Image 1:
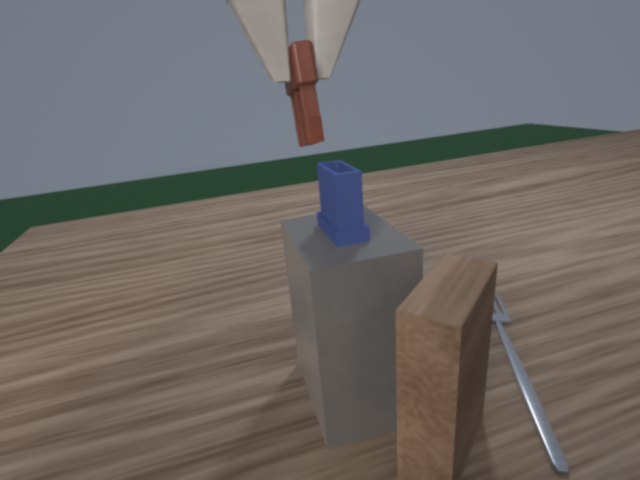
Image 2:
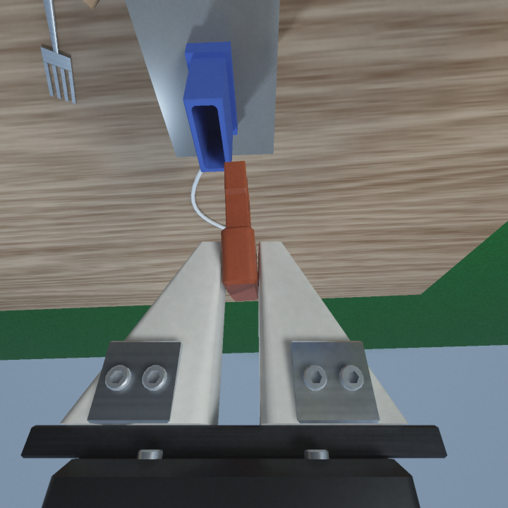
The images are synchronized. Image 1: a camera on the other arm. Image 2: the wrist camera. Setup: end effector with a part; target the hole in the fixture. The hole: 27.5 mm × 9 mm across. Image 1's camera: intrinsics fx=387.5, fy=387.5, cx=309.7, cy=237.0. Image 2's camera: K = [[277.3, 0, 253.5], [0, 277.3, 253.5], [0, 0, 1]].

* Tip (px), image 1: [311, 144]
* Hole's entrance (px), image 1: [337, 166]
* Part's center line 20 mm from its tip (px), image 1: [304, 103]
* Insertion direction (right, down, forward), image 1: [0.09, 0.92, 0.37]
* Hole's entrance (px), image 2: [210, 140]
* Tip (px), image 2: [237, 180]
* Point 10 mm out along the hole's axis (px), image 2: [208, 158]
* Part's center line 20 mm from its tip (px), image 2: [240, 227]
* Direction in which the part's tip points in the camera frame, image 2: [-0.06, -0.94, 0.33]
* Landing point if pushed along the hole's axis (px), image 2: [238, 161]
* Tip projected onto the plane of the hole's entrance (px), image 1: [313, 165]

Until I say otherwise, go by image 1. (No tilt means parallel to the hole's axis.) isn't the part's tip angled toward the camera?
yes

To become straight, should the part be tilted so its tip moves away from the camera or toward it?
It should be tilted so its tip moves away from the camera.

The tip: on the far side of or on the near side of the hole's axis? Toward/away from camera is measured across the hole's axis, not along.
Far side

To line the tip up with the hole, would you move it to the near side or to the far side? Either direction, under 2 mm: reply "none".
Near side

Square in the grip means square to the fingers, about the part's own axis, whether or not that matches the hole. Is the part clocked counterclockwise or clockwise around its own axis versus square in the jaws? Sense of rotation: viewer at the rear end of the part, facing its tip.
Counterclockwise

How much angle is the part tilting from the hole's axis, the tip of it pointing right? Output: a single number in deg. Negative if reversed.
5

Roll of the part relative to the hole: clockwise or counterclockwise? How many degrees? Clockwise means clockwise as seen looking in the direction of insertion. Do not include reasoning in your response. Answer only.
2 deg counterclockwise

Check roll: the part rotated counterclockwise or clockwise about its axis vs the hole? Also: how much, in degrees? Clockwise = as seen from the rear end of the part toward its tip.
2 deg counterclockwise

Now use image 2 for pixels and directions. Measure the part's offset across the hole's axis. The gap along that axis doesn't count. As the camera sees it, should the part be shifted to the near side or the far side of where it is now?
the near side

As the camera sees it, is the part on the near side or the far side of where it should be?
the far side
